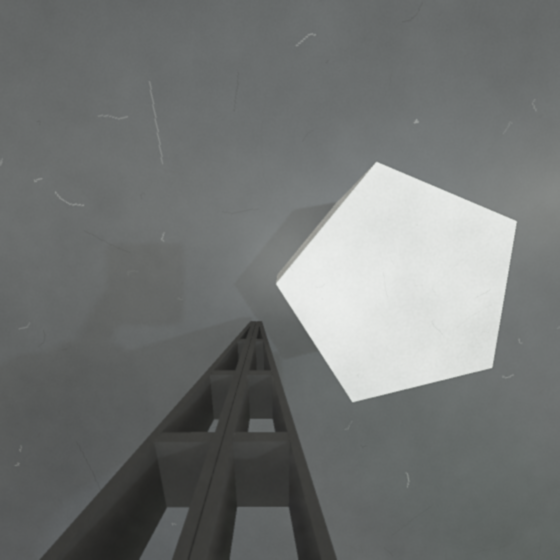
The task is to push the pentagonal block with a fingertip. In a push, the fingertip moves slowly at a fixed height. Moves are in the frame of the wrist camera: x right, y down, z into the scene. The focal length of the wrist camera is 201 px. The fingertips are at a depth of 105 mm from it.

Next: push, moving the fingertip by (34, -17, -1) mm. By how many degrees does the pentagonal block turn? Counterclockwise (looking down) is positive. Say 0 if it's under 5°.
0

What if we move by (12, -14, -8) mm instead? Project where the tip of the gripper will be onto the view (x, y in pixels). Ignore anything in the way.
(279, 306)

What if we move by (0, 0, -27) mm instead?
(248, 350)
